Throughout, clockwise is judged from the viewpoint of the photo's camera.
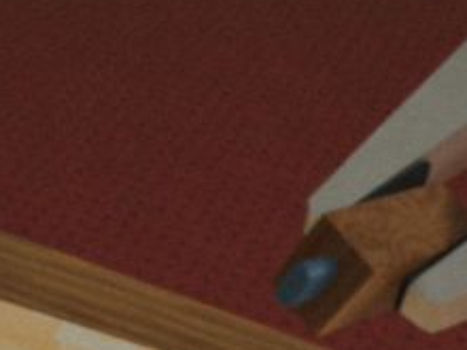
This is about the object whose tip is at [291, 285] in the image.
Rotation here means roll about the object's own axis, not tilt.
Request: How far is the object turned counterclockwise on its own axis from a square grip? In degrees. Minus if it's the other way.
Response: -12
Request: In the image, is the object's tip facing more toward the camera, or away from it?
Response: toward
